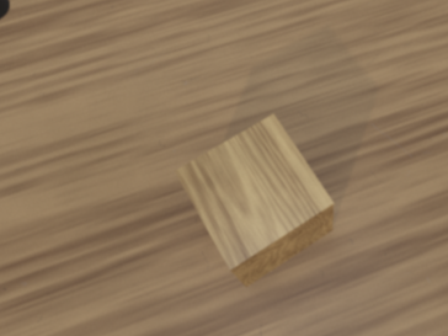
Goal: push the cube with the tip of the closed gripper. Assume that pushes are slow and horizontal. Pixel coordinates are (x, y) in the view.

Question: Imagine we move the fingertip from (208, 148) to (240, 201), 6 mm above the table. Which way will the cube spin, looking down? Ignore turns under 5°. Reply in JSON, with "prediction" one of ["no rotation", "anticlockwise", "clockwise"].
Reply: {"prediction": "anticlockwise"}

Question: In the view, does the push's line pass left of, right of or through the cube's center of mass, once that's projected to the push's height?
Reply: Left of it

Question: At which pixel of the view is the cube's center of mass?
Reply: (259, 202)
